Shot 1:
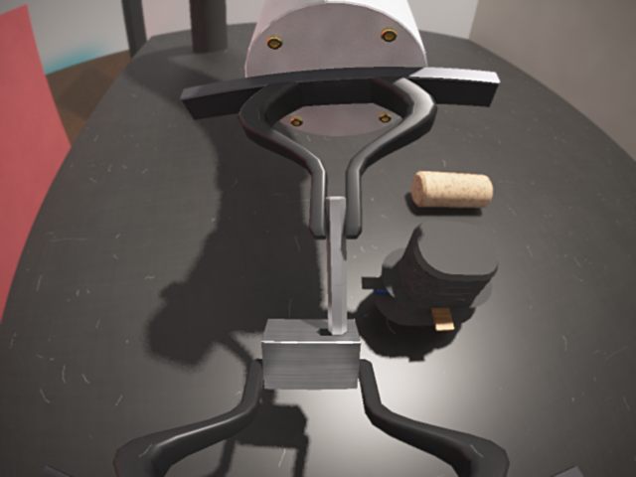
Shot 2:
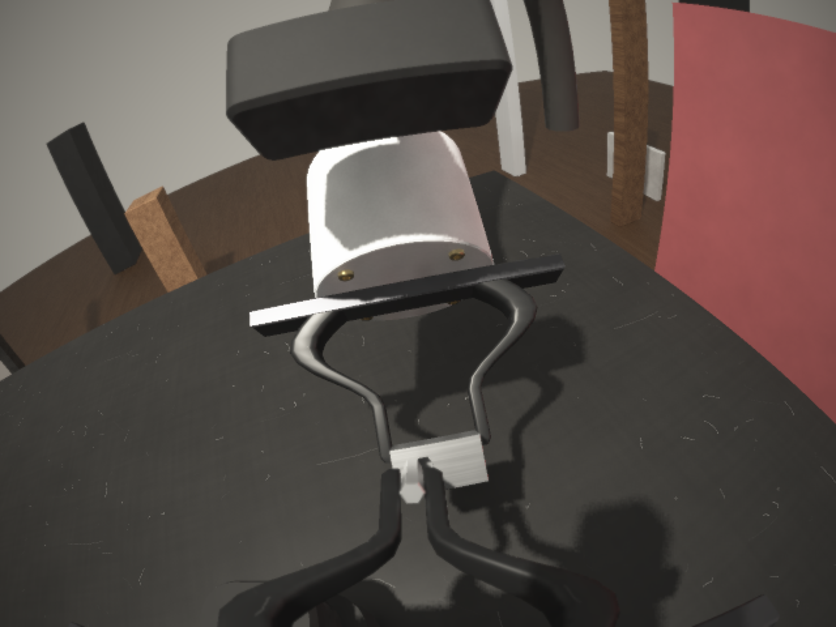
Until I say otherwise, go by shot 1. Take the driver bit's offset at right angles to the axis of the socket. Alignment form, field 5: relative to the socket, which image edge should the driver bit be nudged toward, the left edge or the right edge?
Left edge

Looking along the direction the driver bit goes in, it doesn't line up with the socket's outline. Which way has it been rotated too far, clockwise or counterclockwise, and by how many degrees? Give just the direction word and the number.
clockwise 8

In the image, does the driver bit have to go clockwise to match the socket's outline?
No.

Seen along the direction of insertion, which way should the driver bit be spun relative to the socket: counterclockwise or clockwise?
It should be spun counterclockwise.

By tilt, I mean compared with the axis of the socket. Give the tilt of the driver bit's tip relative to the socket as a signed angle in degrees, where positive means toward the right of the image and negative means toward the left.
+2°
